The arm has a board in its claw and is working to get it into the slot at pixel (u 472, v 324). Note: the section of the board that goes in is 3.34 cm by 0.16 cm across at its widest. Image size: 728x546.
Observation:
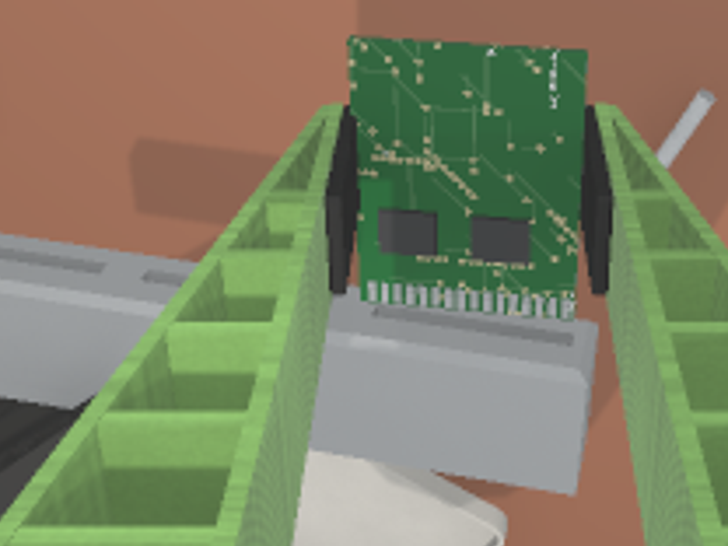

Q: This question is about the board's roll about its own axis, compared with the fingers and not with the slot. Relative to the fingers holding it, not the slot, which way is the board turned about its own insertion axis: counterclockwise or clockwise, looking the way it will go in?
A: Clockwise
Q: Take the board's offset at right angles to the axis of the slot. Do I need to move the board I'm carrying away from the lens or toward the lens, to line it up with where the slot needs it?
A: I need to move it away from the lens.
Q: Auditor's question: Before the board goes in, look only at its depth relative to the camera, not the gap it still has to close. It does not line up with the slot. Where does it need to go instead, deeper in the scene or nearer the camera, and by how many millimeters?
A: Deeper in the scene, 19 mm
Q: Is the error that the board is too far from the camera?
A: No
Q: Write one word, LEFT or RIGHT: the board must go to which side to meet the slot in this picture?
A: RIGHT
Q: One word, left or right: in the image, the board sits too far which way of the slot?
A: left
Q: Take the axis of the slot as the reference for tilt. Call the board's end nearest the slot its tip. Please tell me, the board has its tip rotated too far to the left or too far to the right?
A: Too far to the right.
